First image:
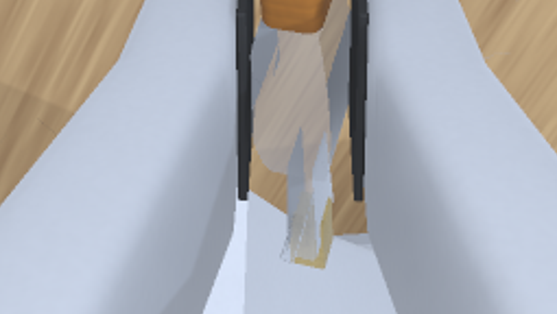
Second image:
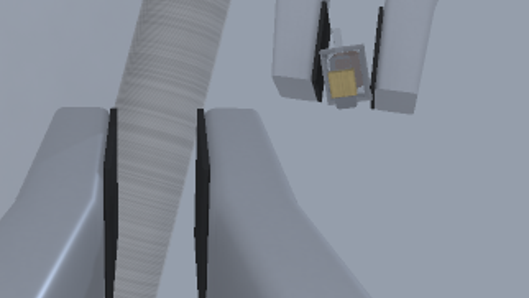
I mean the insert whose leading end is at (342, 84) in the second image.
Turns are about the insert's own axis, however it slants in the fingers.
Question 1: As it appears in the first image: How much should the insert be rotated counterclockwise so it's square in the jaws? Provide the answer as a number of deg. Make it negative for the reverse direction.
+14.7
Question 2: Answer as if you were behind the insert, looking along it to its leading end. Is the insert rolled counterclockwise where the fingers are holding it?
no
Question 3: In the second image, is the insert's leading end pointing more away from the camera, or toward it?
toward
